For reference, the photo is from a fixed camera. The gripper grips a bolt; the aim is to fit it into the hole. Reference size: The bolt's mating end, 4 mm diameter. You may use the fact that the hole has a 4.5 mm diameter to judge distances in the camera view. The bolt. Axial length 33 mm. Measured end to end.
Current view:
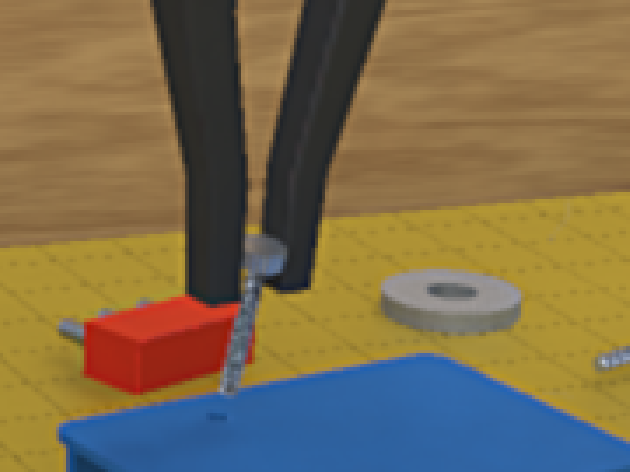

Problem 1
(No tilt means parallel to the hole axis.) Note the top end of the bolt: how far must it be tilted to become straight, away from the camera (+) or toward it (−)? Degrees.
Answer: 9°
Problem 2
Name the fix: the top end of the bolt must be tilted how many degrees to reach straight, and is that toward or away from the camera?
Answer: 9 degrees away from the camera
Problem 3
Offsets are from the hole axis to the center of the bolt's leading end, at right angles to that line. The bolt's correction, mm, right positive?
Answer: -2.0 mm
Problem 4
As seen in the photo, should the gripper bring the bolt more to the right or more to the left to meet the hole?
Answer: It should bring it more to the left.
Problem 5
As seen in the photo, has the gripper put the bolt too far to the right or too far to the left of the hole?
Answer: It has put it too far to the right.
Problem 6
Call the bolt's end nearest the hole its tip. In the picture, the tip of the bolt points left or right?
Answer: left
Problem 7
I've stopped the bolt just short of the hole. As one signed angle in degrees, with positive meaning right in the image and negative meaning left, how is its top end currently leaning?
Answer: 9°
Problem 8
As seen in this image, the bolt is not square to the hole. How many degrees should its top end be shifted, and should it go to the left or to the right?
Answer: 9 degrees, to the left
